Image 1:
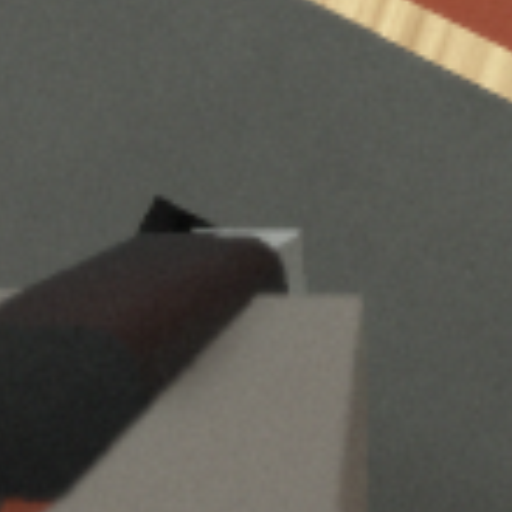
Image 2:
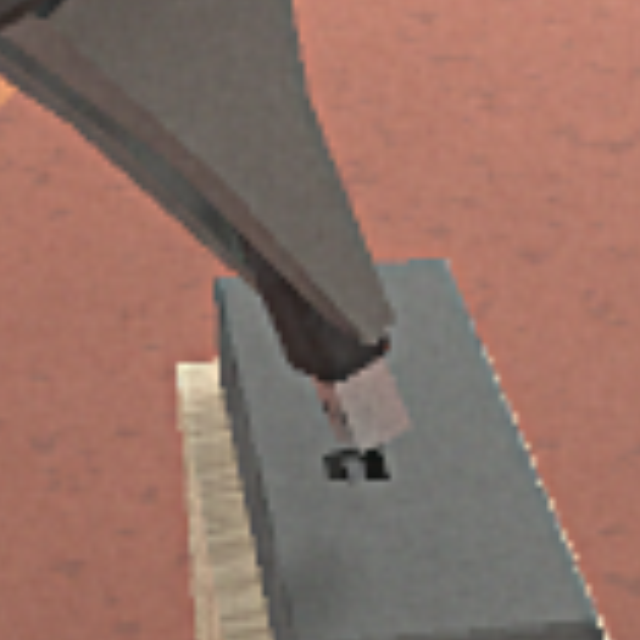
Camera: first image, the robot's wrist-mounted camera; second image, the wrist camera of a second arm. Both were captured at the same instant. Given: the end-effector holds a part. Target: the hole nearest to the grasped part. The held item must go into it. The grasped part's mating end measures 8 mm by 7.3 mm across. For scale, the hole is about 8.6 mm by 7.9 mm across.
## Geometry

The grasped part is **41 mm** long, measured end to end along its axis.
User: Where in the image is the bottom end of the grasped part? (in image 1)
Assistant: (251, 280)
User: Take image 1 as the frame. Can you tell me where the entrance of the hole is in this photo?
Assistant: (181, 266)
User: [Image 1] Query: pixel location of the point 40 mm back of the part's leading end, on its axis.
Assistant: (49, 412)
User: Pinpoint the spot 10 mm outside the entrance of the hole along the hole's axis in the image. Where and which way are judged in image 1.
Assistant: (158, 253)
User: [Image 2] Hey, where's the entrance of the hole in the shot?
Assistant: (354, 464)
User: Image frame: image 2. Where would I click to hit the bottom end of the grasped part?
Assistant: (371, 433)
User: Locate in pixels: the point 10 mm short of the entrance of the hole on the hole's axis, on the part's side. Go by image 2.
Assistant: (352, 398)
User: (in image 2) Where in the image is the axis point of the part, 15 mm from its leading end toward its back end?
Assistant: (332, 336)
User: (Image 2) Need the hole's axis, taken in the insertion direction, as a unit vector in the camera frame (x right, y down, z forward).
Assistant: [0.12, 0.89, 0.44]
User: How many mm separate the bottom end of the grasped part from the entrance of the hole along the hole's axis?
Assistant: 8.4 mm
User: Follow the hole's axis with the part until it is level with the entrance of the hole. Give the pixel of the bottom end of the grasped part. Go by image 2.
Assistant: (373, 489)
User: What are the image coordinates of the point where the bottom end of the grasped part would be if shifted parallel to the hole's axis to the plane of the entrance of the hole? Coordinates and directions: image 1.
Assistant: (265, 289)
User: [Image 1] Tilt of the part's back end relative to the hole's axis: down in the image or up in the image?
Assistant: down
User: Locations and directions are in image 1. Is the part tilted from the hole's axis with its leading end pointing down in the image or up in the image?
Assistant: up
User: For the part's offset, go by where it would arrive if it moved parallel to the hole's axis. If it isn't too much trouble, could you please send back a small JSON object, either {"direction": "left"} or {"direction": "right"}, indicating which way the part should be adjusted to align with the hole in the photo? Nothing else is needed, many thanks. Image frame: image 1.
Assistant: {"direction": "left"}
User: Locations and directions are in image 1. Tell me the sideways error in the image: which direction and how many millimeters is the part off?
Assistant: Right, 6.6 mm
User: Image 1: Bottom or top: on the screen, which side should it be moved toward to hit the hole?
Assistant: top
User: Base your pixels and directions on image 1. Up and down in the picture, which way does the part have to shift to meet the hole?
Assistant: Up
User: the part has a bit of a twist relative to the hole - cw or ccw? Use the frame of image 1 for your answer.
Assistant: ccw
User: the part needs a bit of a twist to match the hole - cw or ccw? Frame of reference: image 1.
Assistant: cw
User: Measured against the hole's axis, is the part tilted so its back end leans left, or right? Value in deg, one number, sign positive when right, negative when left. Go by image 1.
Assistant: -8
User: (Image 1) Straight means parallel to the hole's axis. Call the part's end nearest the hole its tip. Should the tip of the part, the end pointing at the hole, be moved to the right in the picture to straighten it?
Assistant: No
